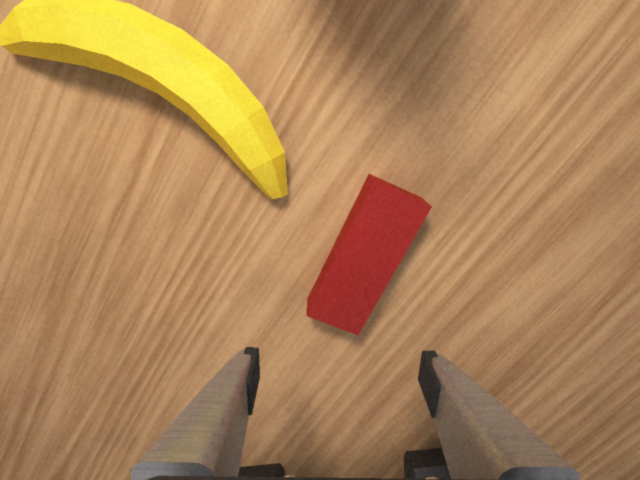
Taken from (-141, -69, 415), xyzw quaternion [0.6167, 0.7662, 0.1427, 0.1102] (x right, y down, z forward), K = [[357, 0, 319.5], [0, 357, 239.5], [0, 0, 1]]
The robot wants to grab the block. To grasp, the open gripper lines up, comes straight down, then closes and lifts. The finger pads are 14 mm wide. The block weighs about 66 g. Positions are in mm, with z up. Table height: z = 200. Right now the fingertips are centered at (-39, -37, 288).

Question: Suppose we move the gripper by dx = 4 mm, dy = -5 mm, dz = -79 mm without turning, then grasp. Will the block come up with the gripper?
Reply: No.

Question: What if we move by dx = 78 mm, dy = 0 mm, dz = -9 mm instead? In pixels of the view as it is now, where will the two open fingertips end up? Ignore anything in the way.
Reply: (239, 466) and (369, 467)

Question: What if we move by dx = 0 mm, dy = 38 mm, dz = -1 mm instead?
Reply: (343, 374) and (498, 377)

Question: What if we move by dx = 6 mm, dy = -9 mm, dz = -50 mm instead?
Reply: (254, 308) and (377, 310)

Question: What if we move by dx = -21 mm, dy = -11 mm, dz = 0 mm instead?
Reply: (241, 318) and (410, 321)

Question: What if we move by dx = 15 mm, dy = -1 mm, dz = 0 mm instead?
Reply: (252, 388) and (407, 391)

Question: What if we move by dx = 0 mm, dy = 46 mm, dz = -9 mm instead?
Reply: (359, 365) and (506, 368)

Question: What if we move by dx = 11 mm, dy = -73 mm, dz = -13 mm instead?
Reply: (103, 334) and (254, 337)

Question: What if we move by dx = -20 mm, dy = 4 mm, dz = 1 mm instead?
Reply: (277, 326) and (444, 329)
